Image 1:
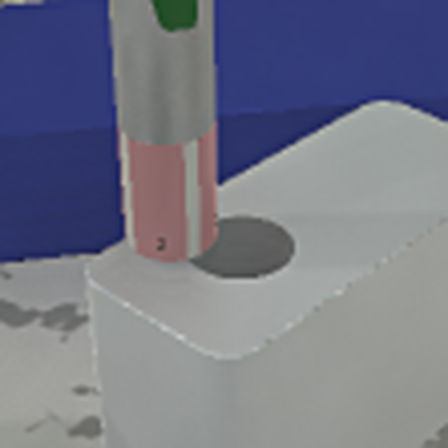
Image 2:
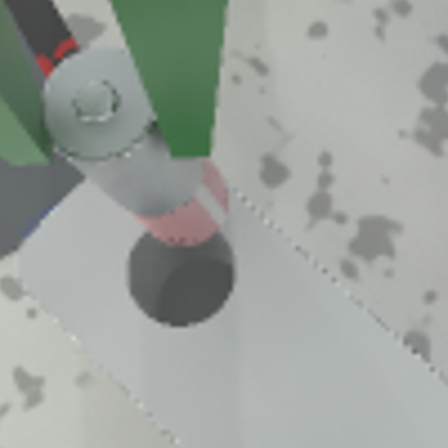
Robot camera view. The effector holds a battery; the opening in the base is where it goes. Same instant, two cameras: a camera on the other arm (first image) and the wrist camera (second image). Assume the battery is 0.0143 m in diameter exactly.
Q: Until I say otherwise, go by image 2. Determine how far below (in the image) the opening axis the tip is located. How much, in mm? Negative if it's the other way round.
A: -10.6
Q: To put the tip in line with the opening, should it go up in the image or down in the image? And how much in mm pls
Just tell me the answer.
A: 10.6 mm down
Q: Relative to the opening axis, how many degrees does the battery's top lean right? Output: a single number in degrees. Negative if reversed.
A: -4.6
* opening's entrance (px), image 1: (240, 246)
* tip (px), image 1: (171, 234)
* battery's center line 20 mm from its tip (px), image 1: (167, 127)
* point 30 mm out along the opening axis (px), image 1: (237, 74)
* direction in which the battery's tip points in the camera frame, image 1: [0.01, 0.72, 0.69]
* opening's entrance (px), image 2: (181, 270)
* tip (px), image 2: (185, 201)
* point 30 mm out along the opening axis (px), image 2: (152, 230)
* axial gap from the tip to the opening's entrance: 2.0 mm
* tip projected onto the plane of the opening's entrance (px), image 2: (186, 204)
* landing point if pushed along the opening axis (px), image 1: (172, 244)
